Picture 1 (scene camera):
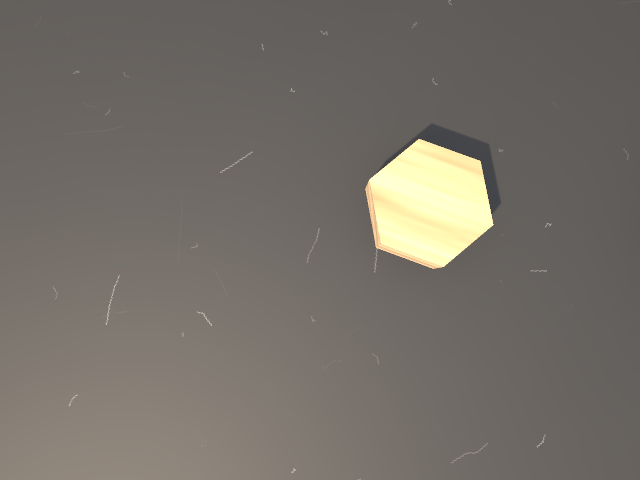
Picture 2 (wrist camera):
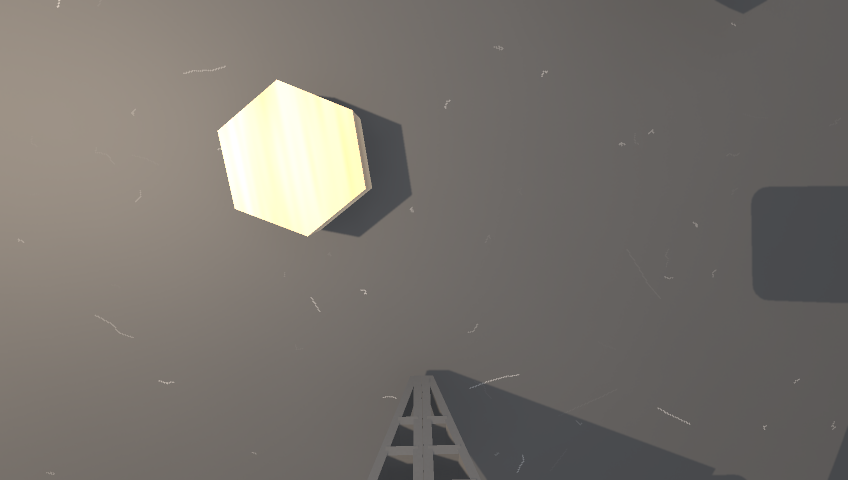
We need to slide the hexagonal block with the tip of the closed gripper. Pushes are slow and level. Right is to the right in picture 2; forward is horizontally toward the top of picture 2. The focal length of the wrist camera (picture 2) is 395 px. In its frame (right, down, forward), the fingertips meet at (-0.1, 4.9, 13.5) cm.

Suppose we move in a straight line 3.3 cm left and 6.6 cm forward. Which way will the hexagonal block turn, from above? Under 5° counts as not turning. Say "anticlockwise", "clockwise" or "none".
none

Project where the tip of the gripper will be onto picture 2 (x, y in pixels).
(316, 186)

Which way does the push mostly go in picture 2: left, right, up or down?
up

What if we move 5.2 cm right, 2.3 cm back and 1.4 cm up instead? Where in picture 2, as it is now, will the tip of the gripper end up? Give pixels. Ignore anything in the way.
(586, 471)
